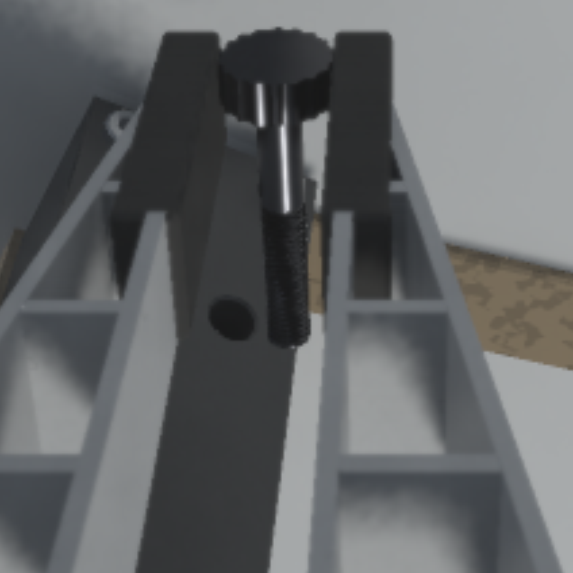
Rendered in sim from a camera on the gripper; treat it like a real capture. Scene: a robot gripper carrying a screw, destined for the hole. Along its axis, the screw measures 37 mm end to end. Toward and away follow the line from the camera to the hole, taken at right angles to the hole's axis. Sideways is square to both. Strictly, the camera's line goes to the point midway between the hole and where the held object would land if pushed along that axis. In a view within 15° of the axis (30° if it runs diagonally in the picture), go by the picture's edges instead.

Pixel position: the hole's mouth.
(233, 317)
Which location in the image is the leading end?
(289, 335)
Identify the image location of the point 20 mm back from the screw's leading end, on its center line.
(282, 190)
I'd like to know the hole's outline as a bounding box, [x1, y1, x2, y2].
[210, 297, 255, 338]
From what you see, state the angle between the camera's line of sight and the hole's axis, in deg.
41 degrees
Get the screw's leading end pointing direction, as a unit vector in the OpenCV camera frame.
[0.00, 0.87, 0.49]
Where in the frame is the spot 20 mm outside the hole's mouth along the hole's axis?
(298, 223)
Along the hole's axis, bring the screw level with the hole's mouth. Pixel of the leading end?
(235, 408)
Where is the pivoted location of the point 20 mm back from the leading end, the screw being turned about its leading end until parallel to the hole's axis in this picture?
(366, 231)
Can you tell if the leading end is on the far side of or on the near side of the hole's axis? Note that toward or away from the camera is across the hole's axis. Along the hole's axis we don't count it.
near side
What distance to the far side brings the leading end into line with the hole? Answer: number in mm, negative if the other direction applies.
11
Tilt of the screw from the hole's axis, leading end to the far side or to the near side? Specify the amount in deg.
near side, 1 degree
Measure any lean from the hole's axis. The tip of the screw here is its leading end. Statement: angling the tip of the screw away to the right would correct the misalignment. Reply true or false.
false
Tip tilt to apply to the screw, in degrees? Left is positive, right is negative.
+29°
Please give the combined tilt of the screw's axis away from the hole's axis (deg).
29 degrees
